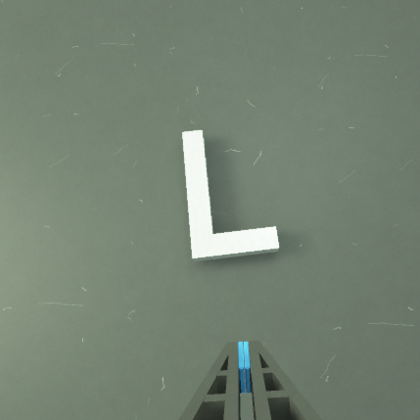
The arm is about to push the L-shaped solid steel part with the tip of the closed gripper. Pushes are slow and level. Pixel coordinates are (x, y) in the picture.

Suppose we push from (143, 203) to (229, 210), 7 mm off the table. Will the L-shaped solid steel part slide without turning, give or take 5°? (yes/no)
yes

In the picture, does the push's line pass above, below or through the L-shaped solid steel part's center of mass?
Through it

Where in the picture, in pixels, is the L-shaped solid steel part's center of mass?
(212, 208)

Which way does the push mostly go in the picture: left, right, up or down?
right
